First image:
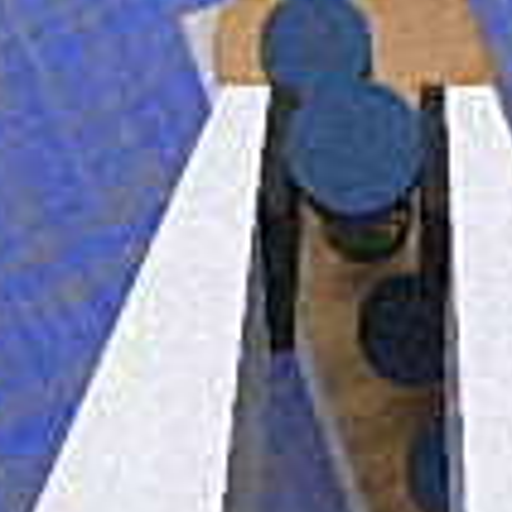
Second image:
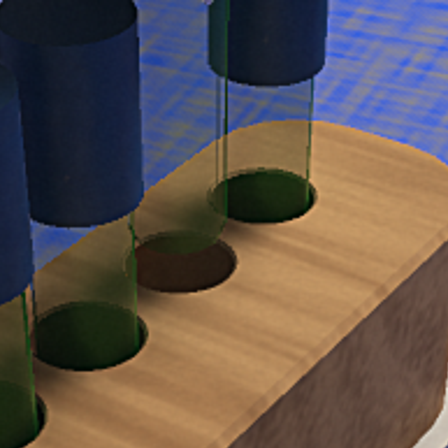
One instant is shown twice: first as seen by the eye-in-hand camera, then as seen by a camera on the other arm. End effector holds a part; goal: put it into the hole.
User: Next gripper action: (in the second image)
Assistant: It's lined up and straight, so guide it straight in.

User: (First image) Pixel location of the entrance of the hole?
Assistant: x=368, y=217

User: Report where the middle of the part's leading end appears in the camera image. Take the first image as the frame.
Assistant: x=364, y=213

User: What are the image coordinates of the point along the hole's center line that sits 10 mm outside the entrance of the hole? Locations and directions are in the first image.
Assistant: x=366, y=206

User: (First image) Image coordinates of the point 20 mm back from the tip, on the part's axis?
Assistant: x=360, y=189

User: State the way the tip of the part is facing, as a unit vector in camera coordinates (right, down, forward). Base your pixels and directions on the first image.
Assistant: [0.00, 0.14, 0.99]

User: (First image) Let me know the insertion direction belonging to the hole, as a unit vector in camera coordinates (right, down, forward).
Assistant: [0.00, 0.14, 0.99]

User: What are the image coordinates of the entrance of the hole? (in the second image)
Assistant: x=179, y=261

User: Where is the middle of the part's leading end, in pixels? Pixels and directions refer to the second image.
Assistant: x=176, y=230

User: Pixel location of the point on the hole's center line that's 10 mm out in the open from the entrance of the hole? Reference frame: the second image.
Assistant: x=177, y=155

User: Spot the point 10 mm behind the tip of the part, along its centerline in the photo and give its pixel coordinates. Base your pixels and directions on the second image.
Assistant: x=175, y=120

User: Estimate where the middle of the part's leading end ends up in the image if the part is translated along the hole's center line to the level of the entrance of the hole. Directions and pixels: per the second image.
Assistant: x=177, y=259

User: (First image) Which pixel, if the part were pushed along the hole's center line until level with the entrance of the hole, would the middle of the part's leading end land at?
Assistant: x=364, y=216
